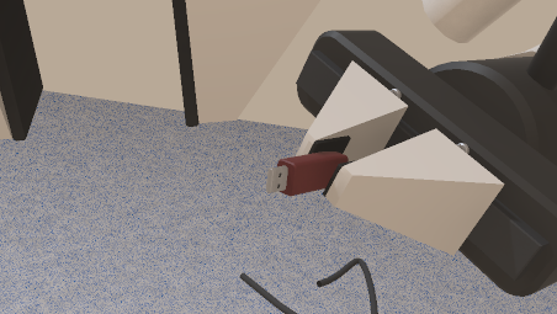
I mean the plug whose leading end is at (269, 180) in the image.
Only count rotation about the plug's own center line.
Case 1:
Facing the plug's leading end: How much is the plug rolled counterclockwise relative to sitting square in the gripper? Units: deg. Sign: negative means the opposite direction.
23
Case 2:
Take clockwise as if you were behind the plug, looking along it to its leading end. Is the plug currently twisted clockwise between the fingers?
Yes
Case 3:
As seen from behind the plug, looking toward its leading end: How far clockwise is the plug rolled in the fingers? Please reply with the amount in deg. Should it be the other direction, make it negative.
23
